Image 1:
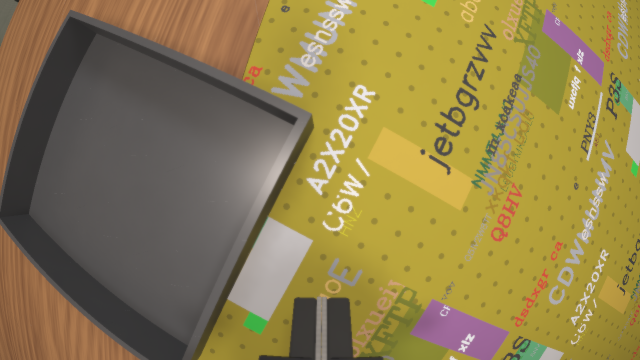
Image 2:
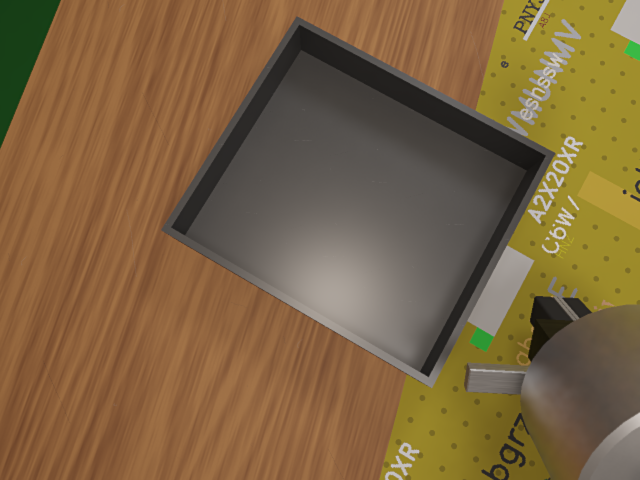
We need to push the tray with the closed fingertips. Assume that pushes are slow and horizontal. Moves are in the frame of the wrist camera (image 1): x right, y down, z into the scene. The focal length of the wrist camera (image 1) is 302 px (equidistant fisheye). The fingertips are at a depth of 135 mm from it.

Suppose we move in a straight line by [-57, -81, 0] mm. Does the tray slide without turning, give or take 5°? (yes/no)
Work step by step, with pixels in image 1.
The push goes from [321, 307] to [202, 135].
In image 1, it goes mostly up.
The center of mass is at [117, 180]. Projected to the push's height, it's at [112, 180].
The push's line passes right of the center of mass.
Pushing up, right of the center of mass, turns it counterclockwise.
Answer: no
